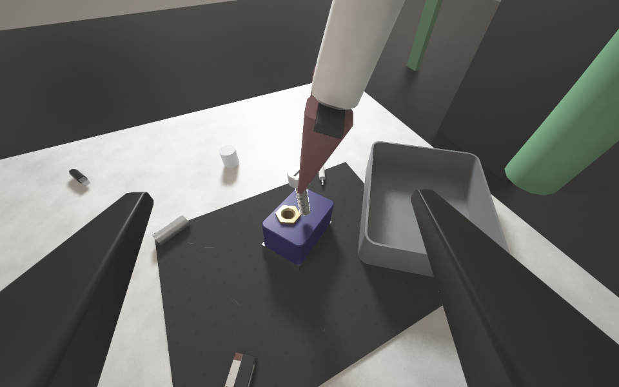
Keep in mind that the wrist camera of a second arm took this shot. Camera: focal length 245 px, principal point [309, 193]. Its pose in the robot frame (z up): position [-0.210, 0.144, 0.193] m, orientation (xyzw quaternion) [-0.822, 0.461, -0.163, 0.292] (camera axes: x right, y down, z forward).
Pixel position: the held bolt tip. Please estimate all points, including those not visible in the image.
[305, 212]
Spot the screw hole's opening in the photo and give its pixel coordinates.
[288, 213]
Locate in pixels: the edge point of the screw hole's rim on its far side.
[288, 209]
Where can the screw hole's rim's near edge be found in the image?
[287, 218]
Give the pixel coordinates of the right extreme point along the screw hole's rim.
[293, 213]
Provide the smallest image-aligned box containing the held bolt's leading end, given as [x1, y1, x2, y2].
[299, 208, 310, 216]
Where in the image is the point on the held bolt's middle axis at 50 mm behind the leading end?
[299, 175]
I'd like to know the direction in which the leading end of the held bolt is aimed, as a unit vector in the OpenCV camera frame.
[0.11, 0.77, 0.63]
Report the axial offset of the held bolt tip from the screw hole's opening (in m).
0.0071 m
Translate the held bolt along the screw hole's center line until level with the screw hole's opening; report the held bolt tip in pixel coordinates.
[304, 216]
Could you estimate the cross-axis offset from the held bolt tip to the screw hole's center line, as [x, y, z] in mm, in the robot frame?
[-7.0, 17.7, 1.0]
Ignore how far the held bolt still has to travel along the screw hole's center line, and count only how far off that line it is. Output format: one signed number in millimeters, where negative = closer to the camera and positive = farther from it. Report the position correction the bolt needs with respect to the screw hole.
3.2
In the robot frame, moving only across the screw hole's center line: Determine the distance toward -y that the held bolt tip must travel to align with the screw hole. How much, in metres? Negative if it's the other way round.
-0.0177
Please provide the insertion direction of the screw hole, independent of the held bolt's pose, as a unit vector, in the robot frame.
[-0.14, 0.00, -0.99]
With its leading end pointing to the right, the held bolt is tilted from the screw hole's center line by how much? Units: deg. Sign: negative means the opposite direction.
10
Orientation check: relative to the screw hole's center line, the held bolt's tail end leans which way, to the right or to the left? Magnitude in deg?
left, 10 deg
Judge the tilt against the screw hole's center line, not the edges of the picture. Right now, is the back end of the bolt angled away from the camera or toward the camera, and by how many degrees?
Away from the camera, 5 degrees
